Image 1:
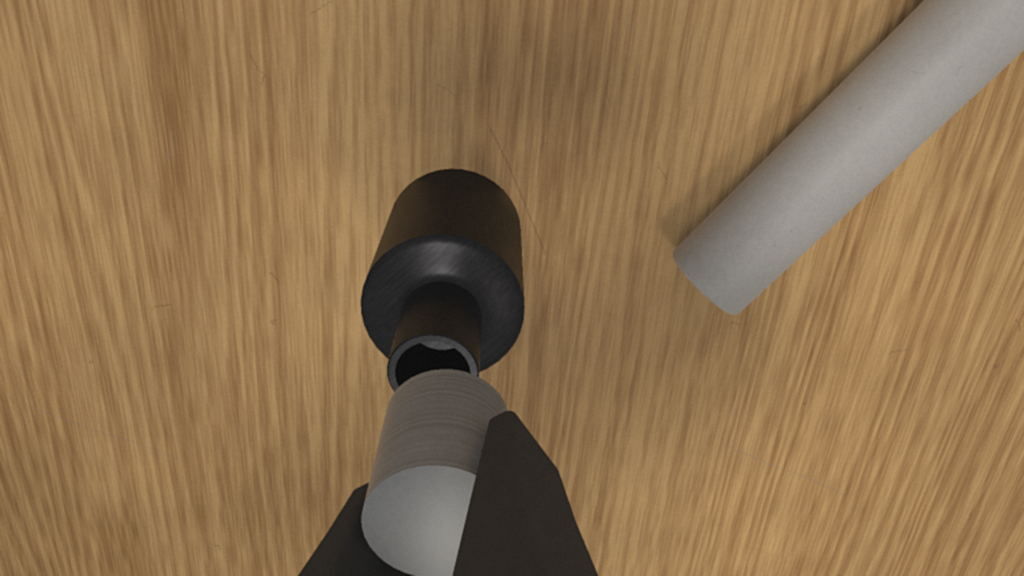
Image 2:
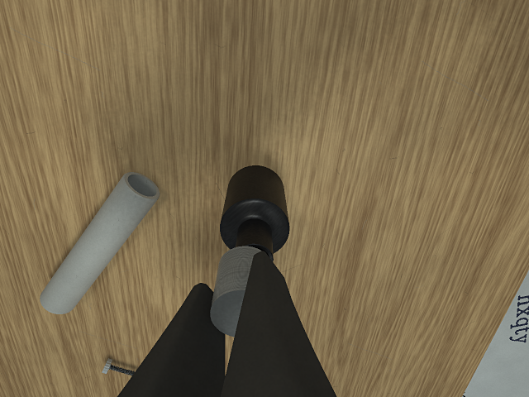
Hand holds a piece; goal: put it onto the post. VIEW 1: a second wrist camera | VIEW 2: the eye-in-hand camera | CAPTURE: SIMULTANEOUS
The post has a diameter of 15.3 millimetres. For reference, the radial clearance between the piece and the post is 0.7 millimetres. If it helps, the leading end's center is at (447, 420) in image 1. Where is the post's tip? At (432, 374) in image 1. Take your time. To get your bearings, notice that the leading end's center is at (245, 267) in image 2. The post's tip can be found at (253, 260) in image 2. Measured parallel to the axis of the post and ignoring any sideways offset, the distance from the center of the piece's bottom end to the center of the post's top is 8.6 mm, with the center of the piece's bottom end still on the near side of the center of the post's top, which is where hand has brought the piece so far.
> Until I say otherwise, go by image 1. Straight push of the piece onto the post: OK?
No. Move the piece 3.3 mm to the left and 2.7 mm nearer to the camera. Then slide it straight on.
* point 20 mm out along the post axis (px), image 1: (421, 450)
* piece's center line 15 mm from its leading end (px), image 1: (440, 485)
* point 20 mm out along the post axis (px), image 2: (252, 296)
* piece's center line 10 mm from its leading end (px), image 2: (244, 286)
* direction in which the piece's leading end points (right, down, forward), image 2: [-0.01, -0.45, 0.89]
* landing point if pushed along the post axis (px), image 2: (246, 253)
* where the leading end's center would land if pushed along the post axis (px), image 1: (451, 390)
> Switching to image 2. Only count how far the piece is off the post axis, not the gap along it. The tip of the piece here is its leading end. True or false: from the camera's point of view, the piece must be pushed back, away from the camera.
True
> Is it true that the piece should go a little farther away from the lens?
Yes
